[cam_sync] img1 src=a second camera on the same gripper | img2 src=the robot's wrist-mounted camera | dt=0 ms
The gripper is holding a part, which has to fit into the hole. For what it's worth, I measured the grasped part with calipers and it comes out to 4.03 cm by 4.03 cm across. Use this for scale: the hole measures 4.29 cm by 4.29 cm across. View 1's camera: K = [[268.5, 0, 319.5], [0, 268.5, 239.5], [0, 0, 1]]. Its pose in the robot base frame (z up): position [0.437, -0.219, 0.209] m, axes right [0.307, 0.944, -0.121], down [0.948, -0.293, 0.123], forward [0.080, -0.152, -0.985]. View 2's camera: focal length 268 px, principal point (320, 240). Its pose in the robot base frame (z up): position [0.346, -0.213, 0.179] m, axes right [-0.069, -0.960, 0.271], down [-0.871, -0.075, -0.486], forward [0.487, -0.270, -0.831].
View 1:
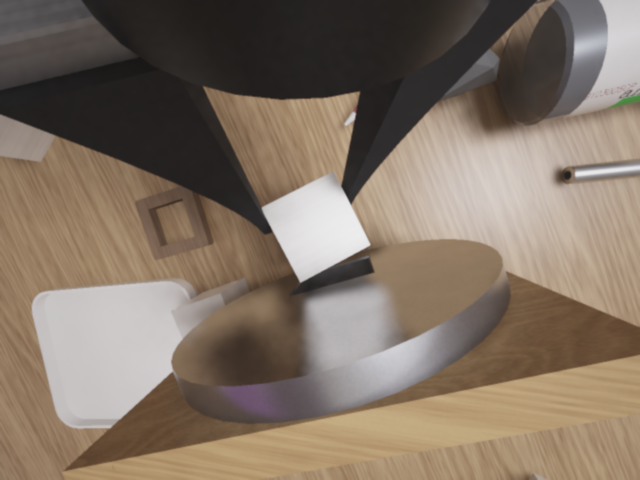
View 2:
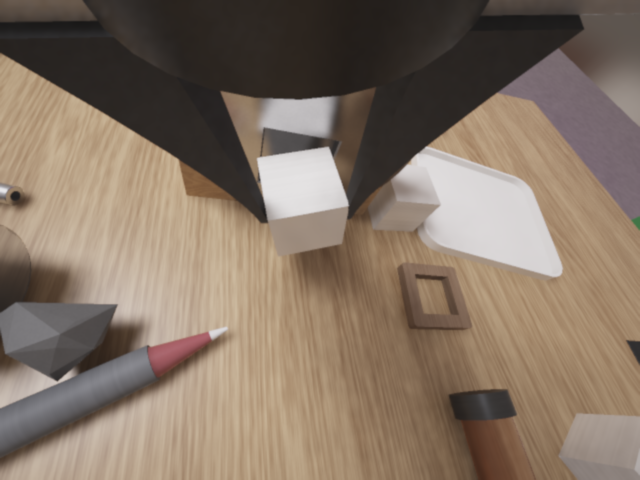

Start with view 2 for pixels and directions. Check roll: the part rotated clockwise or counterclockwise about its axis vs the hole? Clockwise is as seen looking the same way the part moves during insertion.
Counterclockwise

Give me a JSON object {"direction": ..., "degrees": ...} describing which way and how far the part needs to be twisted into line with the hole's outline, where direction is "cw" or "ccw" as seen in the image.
{"direction": "cw", "degrees": 15}

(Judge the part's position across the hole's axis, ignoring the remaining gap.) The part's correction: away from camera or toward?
Toward the camera.

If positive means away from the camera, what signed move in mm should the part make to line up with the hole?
-3.4 mm

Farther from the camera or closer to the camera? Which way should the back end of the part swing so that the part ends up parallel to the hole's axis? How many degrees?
0°

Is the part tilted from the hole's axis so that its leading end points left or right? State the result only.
Left

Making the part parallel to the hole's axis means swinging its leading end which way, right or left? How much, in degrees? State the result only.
9° right
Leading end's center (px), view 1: (329, 259)
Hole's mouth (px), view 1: (333, 273)
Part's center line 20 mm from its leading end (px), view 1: (313, 228)
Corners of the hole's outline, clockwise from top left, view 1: (305, 274), (367, 256), (372, 272), (290, 295)
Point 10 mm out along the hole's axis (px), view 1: (328, 257)
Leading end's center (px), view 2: (295, 177)
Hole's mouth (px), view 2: (296, 163)
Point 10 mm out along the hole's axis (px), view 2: (296, 175)
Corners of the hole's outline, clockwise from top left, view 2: (265, 128), (339, 142), (319, 189), (258, 181)
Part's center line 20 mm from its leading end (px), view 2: (302, 202)
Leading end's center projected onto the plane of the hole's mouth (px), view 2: (295, 167)
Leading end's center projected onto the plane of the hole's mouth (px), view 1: (333, 272)

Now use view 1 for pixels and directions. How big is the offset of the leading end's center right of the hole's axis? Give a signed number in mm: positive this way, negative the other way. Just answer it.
0.4
